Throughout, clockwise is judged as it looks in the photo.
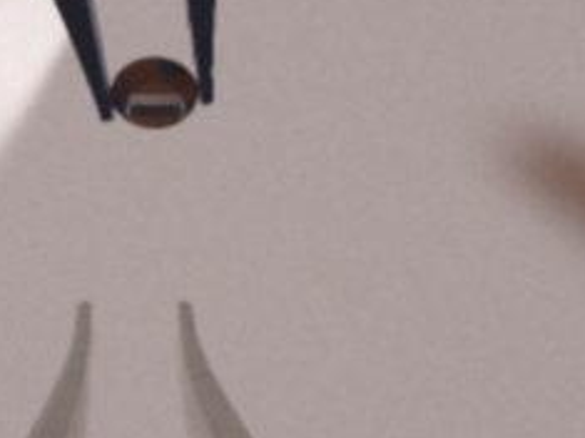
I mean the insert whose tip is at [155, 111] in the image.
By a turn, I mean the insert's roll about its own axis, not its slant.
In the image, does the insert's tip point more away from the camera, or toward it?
Toward
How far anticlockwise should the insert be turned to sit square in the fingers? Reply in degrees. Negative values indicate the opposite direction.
10
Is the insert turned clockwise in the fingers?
Yes
